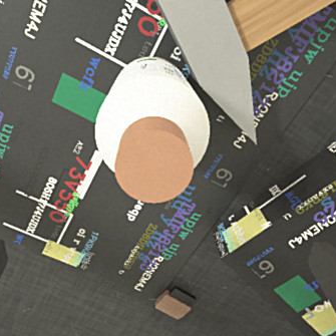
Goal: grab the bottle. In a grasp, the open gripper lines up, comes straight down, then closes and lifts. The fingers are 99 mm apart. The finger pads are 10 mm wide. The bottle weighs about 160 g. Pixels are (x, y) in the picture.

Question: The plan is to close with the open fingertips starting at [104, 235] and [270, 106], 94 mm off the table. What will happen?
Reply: It slips out as the fingers close.
